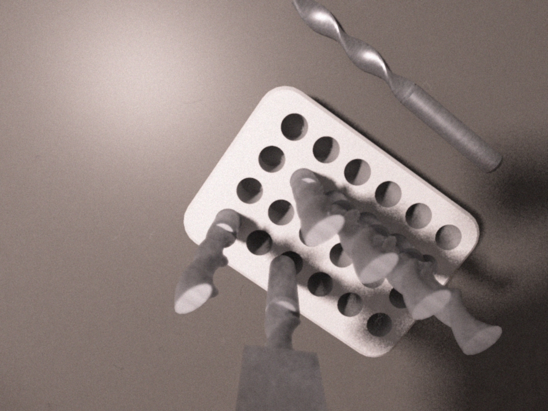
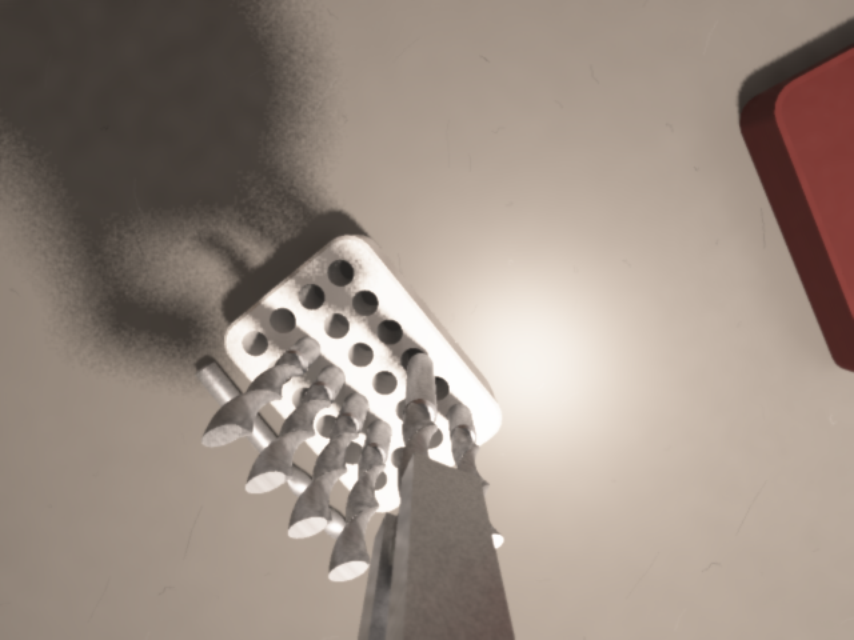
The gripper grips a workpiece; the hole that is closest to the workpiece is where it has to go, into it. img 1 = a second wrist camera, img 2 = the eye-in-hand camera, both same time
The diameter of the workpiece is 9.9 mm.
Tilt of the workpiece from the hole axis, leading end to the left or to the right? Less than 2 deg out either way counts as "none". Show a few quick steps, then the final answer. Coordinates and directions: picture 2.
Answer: Leading end at (421, 365)
50 mm back along its center line: (420, 417)
If it were straight, that would be at (419, 412)
The difference has a component of 1.1 px to the right
At about 3.53 px/mm, that's 1.1 / 3.53 = 0.3 mm
Its tail end leans asin(0.3 / 50) = 0° that way
So: none
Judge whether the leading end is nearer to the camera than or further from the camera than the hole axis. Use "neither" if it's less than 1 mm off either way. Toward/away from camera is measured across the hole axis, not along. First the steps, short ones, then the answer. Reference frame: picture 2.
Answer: Picture 2: leading end at (421, 365), hole at (413, 360)
Picture 1: leading end at (282, 267), hole at (290, 263)
Let g be the gap along the axis, d the offset away from picture 2's camera, and s the offset to the right in picture 2
s ≈ 3.0 mm
In picture 2 it looks 1.5 mm out along the axis: 0.26 g + 0.97 d - 0.03 s = 1.5
In picture 1 it looks 1.1 mm out along the axis: 0.29 g - 0.95 d + 0.11 s = 1.1
Solving: g = 4.3 mm, d = 0.5 mm
So: neither
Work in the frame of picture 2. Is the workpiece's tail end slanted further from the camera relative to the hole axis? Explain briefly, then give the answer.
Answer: Leading end at (421, 365)
50 mm back along its center line: (420, 417)
If it were straight, that would be at (419, 412)
The difference has a component of 4.9 px further from the camera
At about 3.35 px/mm, that's 4.9 / 3.35 = 1.5 mm
Its tail end leans asin(1.5 / 50) = 2° that way, so its leading end points nearer to the camera
So: Yes
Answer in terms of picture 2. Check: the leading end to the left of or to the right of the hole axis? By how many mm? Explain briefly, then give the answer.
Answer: Leading end at (421, 365), hole at (413, 360)
Gap along the axis ≈ 4.2 mm
Pushed straight in, it lands at (421, 362)
Its miss has a component of 7.7 px to the right
Scale that way ≈ 2.56 px/mm
Offset = 7.7 / 2.56 = 3.0 mm
So: Right, 3.0 mm
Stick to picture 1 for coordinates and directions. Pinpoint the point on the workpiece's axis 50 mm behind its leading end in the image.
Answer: (282, 315)
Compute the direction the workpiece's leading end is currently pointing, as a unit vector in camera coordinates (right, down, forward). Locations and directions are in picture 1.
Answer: [0.02, -0.15, 0.99]
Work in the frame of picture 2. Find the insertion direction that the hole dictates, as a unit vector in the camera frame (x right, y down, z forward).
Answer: [0.00, -0.18, 0.98]
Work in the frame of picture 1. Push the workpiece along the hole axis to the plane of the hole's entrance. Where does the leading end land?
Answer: (282, 264)
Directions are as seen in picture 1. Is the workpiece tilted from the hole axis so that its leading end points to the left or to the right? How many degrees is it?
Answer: Right, 1 deg
